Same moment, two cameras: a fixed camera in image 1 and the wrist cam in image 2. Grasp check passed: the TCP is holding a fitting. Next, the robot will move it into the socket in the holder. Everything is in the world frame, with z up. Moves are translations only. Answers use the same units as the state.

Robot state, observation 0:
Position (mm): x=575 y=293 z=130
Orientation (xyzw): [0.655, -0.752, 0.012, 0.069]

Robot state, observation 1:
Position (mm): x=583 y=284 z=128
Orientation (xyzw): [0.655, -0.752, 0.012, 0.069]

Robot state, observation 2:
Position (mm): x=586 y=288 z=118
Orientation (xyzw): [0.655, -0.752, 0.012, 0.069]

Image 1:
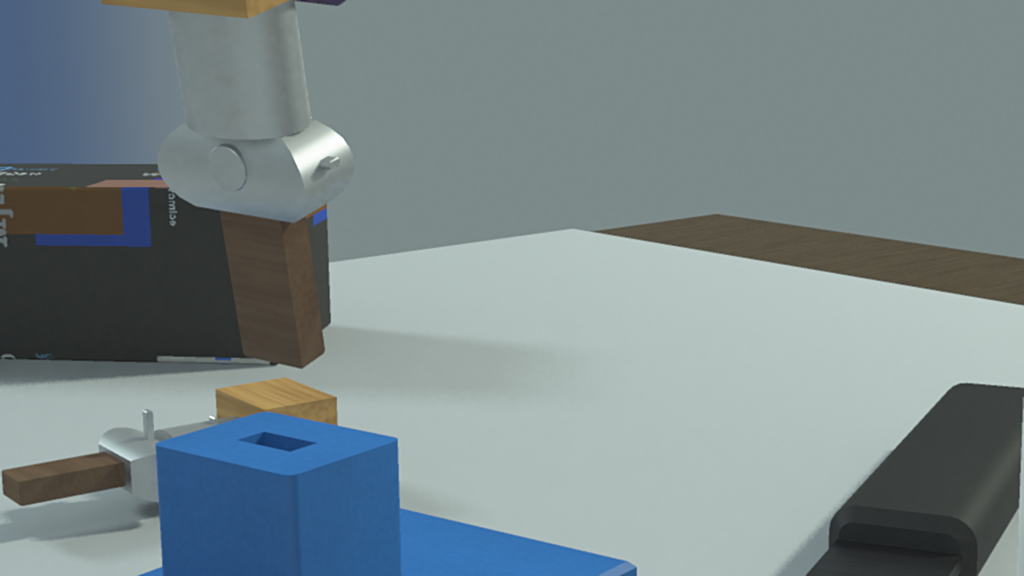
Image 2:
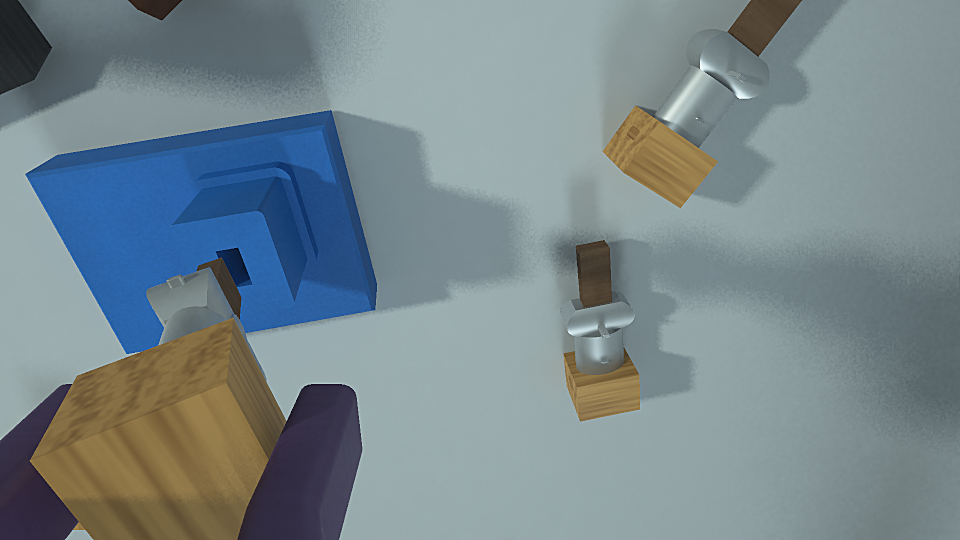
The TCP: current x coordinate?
586 mm
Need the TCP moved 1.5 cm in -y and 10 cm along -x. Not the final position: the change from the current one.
x=-100 y=-15 z=0
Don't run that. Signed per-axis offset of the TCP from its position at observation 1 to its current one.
x=3 y=4 z=-10
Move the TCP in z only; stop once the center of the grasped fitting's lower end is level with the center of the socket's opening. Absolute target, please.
x=586 y=288 z=107
